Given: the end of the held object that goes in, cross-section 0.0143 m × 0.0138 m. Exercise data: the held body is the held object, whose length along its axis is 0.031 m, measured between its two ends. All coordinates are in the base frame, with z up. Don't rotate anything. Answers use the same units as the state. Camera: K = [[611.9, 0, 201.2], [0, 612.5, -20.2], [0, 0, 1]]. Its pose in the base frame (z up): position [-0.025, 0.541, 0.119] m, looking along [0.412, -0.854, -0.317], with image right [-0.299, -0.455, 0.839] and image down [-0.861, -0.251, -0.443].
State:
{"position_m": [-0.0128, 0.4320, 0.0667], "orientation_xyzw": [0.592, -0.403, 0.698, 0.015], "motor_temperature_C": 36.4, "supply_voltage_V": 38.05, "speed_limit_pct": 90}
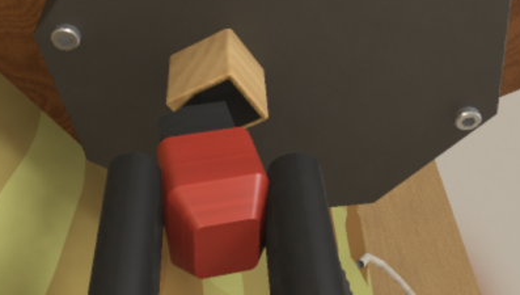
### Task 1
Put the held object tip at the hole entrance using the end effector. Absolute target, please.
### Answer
[-0.0100, 0.4273, 0.0718]
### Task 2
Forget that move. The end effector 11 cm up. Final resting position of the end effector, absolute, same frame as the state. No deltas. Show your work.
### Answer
Now at [-0.0128, 0.4320, 0.0667]
Move by [0.0000, 0.0000, 0.1100]
x: -0.0128 + 0.0000 = -0.0128
y: 0.4320 + 0.0000 = 0.4320
z: 0.0667 + 0.1100 = 0.1767
So: [-0.0128, 0.4320, 0.1767]
